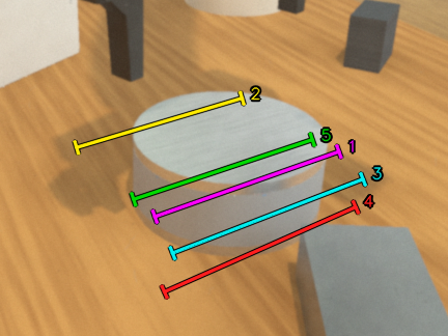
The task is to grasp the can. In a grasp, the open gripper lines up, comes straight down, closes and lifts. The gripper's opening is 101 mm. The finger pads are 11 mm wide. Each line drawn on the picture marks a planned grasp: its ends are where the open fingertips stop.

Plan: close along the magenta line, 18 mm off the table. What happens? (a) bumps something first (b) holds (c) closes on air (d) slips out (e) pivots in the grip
b
